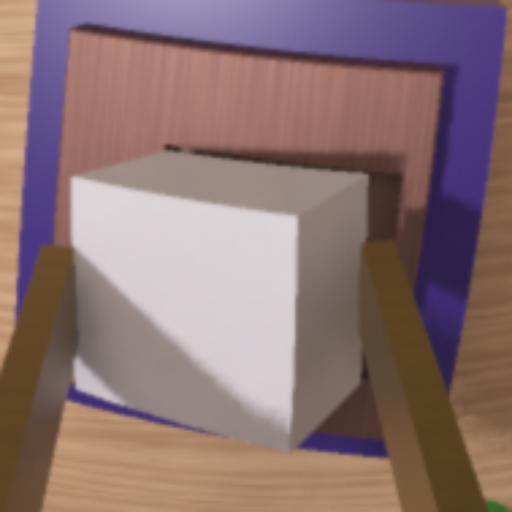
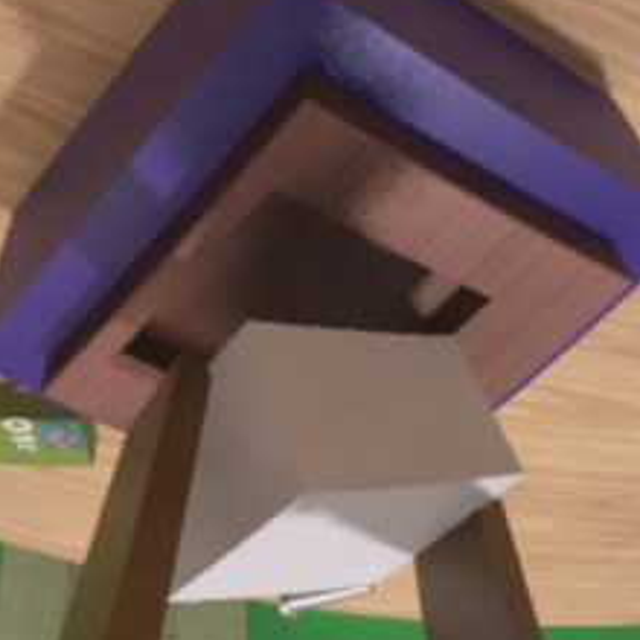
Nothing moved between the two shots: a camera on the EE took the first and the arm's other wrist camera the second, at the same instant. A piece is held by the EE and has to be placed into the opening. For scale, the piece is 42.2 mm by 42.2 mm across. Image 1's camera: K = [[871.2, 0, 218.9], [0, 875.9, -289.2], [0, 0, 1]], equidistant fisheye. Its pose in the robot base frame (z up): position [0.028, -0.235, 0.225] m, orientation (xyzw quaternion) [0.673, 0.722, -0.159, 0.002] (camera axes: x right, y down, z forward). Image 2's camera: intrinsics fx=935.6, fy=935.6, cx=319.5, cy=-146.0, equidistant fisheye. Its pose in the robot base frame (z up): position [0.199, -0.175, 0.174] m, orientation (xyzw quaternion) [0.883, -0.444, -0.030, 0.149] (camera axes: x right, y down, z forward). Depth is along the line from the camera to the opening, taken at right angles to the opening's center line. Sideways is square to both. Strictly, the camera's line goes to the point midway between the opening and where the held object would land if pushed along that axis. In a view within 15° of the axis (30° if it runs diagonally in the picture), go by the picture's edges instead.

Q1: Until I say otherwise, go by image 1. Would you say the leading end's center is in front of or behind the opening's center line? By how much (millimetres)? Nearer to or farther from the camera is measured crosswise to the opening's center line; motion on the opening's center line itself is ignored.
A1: In front, 5.2 mm

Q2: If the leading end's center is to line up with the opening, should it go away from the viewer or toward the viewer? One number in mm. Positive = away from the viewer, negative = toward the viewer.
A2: 5.2

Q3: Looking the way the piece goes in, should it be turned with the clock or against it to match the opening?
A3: With it

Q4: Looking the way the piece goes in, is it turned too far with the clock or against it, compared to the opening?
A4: Against it
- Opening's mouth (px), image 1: (268, 268)
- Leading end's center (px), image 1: (259, 266)
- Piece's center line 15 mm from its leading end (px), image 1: (219, 290)
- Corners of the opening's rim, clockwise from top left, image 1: (164, 143), (402, 173), (371, 379), (145, 344)
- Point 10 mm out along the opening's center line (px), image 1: (260, 287)
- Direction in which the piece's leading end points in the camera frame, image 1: [0.50, 0.25, 0.83]
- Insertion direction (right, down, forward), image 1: [0.22, 0.23, 0.95]
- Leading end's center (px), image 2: (291, 398)
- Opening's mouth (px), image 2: (304, 331)
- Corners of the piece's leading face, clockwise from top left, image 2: (247, 319), (453, 335), (324, 455), (128, 450)
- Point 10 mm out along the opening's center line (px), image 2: (308, 372)
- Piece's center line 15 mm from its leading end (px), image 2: (318, 472)
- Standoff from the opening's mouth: 12.2 mm
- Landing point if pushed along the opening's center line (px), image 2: (287, 348)
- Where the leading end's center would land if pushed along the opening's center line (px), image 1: (270, 244)
